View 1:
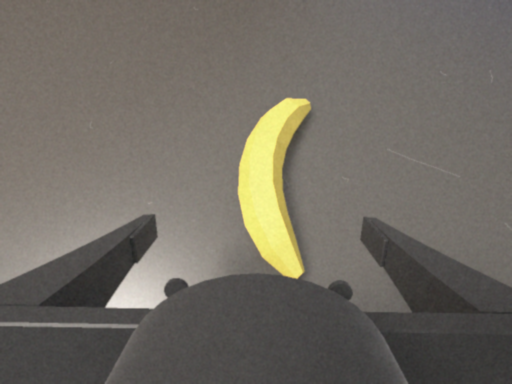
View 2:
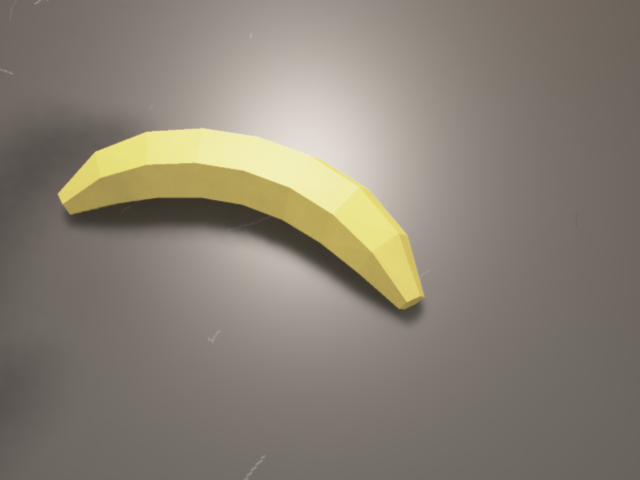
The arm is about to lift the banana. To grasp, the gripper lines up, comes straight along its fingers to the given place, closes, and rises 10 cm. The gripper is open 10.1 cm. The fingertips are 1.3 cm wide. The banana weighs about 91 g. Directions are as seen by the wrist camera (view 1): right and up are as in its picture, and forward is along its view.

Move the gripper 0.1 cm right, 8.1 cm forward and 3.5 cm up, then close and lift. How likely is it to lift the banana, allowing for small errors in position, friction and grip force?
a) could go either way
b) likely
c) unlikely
b

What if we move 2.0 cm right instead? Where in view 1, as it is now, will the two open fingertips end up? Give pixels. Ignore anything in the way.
[197, 225] and [401, 228]
